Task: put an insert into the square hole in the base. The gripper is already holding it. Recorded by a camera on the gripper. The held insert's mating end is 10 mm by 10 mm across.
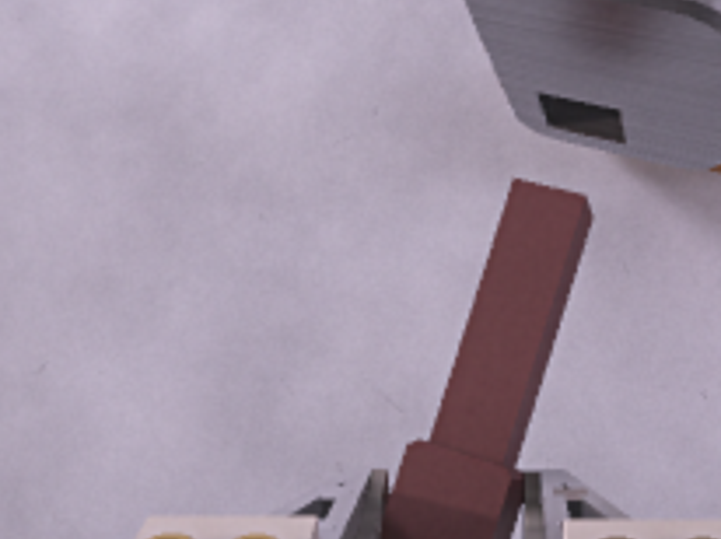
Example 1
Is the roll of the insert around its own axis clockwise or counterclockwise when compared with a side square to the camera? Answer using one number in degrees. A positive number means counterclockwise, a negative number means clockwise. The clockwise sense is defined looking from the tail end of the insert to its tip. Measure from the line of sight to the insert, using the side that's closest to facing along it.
13
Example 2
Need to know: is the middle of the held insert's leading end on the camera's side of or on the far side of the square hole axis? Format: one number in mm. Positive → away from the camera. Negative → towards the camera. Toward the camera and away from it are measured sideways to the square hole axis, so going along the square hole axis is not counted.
0.4
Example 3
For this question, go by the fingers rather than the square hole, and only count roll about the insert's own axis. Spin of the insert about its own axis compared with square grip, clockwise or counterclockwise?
Counterclockwise
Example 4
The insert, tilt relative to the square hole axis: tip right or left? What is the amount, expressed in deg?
0°
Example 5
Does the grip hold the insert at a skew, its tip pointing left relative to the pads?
No
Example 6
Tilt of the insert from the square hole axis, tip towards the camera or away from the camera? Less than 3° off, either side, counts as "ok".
ok
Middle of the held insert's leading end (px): x=554, y=198
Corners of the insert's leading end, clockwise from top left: x=513, y=177, x=586, y=195, x=593, y=217, x=526, y=201
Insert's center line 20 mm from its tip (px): x=510, y=337
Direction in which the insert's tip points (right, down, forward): [0.30, -0.95, 0.10]
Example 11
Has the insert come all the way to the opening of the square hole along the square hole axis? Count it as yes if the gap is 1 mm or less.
No
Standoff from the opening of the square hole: 11.6 mm
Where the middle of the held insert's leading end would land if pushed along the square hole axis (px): x=579, y=119
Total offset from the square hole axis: 0.5 mm
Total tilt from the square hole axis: 0°
